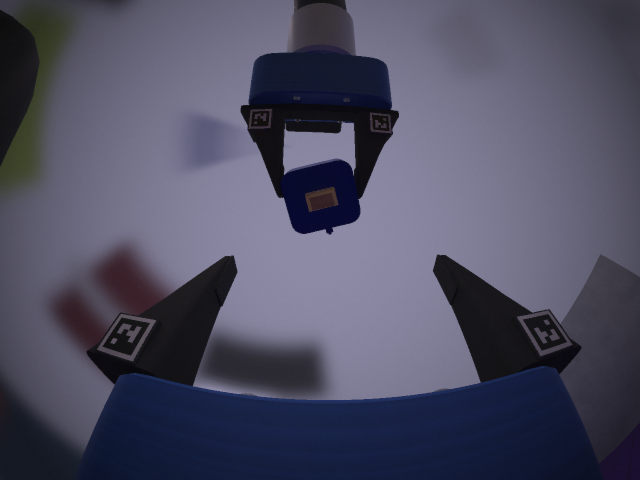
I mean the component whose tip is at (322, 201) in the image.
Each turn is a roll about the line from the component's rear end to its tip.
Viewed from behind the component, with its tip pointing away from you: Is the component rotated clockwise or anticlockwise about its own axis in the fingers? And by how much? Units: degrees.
clockwise, 15°
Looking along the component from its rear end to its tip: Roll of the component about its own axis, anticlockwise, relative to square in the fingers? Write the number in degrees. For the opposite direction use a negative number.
-15
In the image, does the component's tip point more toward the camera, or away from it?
toward
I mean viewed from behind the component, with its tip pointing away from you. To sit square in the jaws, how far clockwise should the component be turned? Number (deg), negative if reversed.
-15
